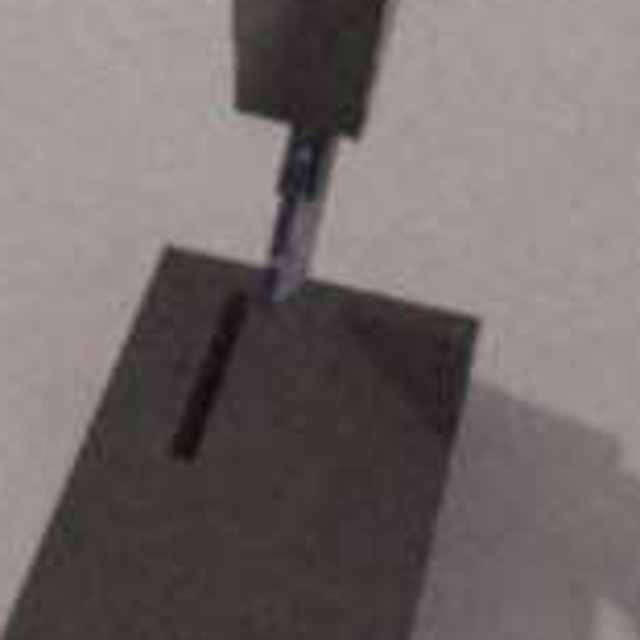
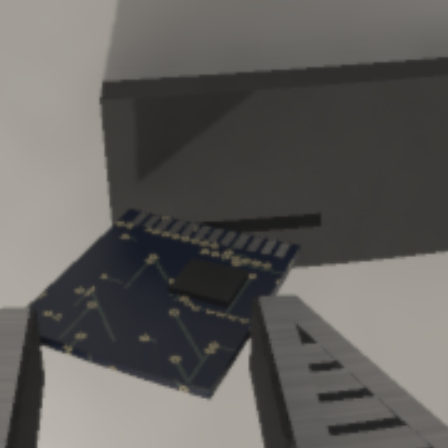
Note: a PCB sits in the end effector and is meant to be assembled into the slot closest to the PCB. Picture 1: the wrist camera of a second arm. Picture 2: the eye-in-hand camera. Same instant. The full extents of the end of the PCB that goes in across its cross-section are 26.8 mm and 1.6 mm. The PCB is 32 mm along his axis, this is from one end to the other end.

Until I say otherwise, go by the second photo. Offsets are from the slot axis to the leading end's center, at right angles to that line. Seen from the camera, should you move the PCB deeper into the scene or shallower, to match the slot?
Deeper
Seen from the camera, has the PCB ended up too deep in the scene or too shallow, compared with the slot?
Too shallow
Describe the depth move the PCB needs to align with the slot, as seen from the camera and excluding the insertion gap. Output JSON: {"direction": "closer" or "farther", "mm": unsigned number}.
{"direction": "farther", "mm": 5.2}
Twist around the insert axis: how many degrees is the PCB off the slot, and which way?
2°, clockwise
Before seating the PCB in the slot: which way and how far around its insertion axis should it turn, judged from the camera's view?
counterclockwise 2°
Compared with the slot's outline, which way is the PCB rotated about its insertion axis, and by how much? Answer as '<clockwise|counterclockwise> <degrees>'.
clockwise 2
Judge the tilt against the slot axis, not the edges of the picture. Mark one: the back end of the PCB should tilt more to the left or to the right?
right
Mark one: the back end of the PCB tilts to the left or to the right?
left
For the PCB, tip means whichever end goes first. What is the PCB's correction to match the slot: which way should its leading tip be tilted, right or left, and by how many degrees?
Left, 26 degrees
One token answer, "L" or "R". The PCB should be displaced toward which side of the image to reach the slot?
R
